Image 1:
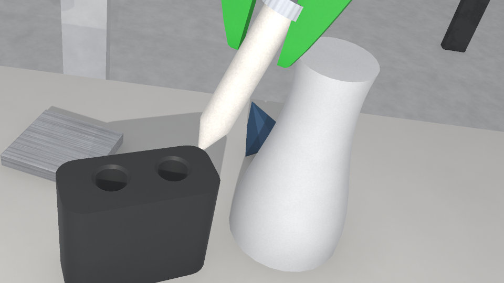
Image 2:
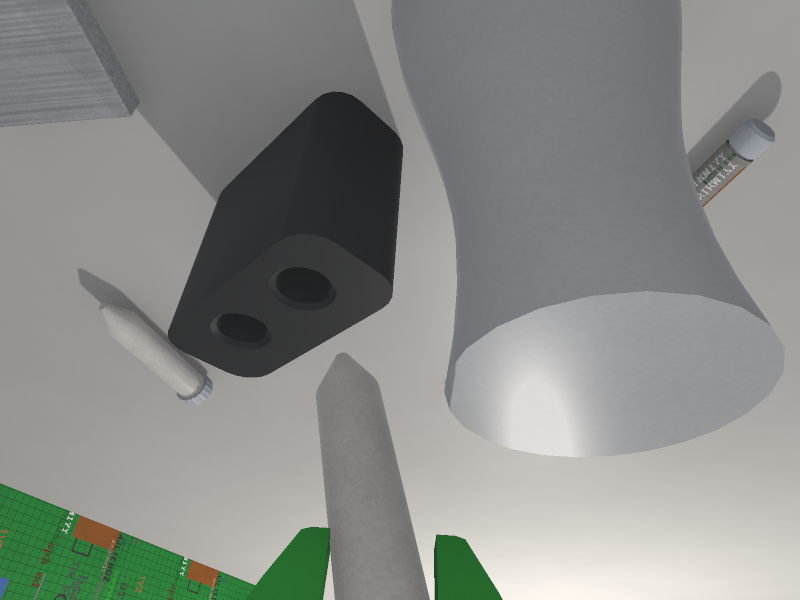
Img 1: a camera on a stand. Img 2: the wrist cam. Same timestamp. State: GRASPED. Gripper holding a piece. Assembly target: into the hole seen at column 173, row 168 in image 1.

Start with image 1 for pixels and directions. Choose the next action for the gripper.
Tilt the piece's tail end 19 deg left and 13 deg closer to the camera, pivoting on its tip. Move the piece 11.1 mm left and 5.2 mm farther from the camera. Then push it straight in.
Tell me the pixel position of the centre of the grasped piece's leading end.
[201, 147]
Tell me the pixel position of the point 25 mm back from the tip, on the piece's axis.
[228, 100]
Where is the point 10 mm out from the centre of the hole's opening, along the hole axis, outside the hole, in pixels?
[175, 152]
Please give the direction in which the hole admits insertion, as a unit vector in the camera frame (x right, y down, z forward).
[-0.18, 0.76, 0.62]
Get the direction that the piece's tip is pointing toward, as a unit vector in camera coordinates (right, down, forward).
[-0.49, 0.79, 0.38]
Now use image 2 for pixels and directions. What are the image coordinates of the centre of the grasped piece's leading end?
[342, 358]
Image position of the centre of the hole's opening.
[302, 289]
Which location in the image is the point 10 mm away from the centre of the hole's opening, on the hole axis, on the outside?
[296, 321]
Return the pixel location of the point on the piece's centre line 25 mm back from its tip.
[355, 437]
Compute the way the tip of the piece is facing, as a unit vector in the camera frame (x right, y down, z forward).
[-0.19, -0.53, 0.82]
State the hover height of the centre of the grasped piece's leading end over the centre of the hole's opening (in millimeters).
19.4
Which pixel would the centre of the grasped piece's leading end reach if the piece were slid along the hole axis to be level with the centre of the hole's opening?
[351, 294]
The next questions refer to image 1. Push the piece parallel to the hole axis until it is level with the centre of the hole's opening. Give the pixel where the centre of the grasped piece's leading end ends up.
[196, 179]
